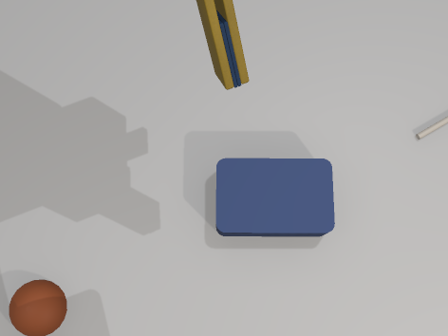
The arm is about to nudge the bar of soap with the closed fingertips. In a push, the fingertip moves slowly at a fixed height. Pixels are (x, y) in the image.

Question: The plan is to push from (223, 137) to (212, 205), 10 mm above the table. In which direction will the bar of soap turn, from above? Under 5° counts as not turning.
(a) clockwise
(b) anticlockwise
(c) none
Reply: b
